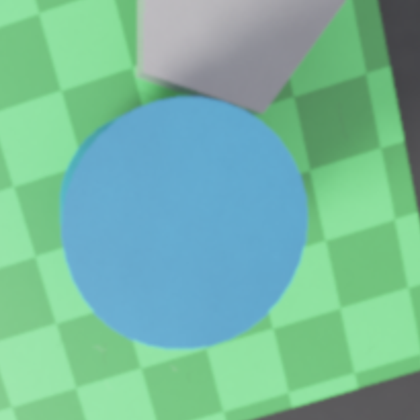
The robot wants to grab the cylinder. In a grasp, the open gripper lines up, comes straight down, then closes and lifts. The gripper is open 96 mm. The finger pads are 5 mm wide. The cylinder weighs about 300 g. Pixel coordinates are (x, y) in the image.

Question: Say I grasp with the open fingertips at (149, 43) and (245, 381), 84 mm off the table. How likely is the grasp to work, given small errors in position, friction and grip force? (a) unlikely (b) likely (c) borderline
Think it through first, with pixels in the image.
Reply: Way in: clear.
The fingers overlap it by 27 mm from their tips.
Width at the pads: 60 mm
Once gripped, the pads press on it about 10° from head-on.
Weight: about 300 g
Center of mass: (162, 214), 7 mm horizontally from the middle of where it's gripped
The pads can hold that.
Answer: b
